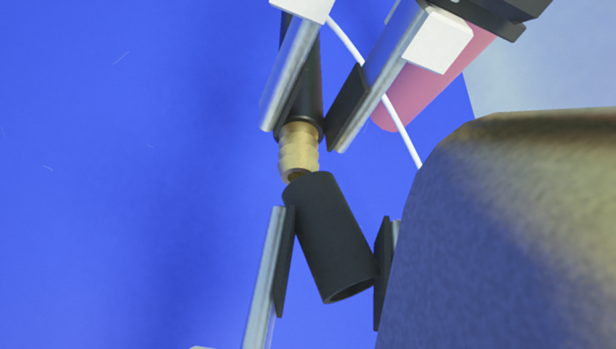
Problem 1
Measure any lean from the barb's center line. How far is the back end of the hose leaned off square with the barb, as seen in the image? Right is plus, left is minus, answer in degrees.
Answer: 21°
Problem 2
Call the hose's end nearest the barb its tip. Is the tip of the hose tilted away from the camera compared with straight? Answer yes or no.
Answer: no
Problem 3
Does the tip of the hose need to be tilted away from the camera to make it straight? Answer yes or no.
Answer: yes
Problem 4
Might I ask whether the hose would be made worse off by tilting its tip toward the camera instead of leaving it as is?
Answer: Yes
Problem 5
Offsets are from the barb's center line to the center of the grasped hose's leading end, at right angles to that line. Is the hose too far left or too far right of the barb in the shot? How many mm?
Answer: Right, 3.7 mm
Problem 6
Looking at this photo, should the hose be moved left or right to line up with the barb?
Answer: It should be moved left.
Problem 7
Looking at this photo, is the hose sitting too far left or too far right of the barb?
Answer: It's sitting too far right.
